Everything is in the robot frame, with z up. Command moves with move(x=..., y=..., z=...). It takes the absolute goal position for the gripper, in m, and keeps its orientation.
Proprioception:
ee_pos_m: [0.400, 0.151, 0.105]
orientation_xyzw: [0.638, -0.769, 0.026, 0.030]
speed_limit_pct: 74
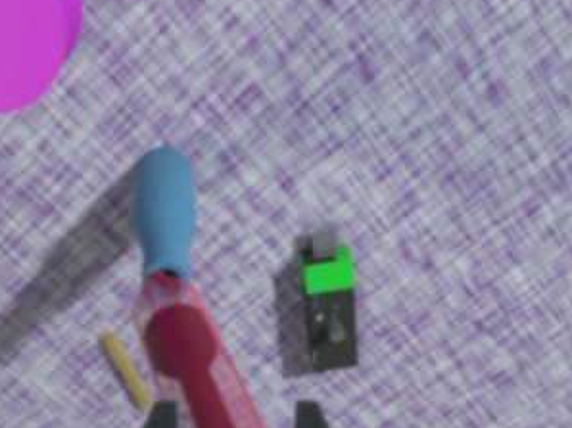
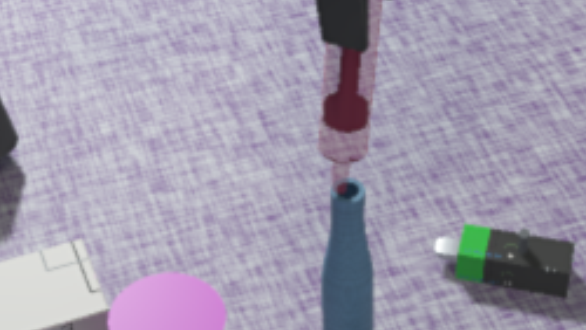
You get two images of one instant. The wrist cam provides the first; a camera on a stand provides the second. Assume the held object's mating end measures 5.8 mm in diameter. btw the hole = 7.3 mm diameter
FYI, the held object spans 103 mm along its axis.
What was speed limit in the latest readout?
74%
